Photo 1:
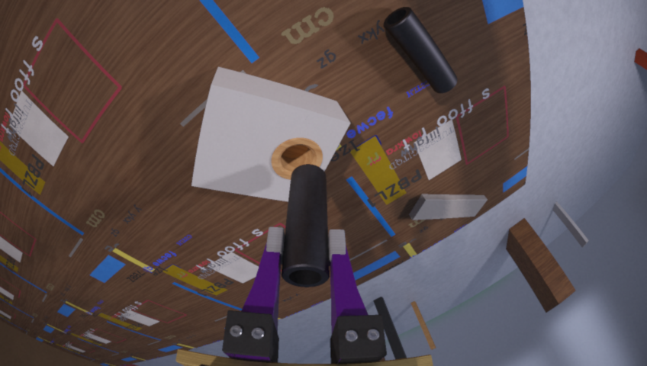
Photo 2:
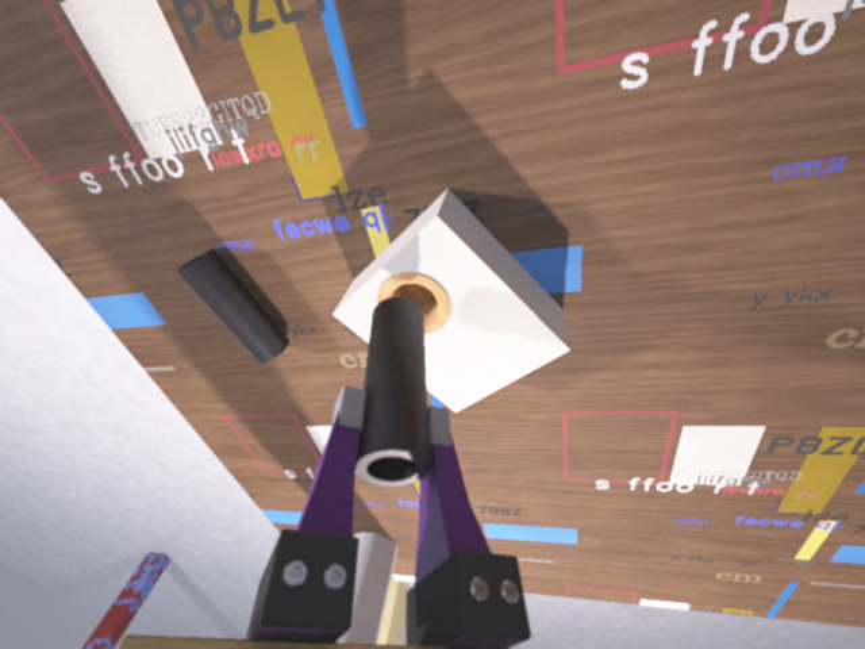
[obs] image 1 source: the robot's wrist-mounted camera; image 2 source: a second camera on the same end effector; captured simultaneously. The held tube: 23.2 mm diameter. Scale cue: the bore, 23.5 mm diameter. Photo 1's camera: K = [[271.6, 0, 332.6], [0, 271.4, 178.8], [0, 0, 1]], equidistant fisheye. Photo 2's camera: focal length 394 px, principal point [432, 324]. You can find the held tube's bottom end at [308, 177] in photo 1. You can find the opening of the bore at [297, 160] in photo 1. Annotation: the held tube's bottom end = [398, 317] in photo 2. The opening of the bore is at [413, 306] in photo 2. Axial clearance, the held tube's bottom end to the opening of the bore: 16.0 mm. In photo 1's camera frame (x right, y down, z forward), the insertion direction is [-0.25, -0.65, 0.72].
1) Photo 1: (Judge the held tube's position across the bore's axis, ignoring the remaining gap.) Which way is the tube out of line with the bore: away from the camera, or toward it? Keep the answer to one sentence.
It is out of line away from the camera.
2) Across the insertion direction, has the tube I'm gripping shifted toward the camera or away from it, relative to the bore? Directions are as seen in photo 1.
It has shifted away from the camera.
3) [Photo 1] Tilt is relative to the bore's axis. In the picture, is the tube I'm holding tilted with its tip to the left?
No
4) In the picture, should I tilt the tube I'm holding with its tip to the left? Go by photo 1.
Yes
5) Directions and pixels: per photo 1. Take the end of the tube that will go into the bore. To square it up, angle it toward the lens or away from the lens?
Toward the lens
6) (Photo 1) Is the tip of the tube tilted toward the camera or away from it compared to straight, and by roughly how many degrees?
Away from the camera, 2°
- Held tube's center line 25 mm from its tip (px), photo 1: [307, 205]
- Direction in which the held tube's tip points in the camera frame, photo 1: [-0.04, -0.66, 0.75]
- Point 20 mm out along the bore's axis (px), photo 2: [404, 331]
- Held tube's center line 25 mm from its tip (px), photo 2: [396, 358]
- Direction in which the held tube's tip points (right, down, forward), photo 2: [-0.04, -0.66, 0.75]
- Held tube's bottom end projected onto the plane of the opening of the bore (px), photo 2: [406, 297]
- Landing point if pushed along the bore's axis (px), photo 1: [304, 163]
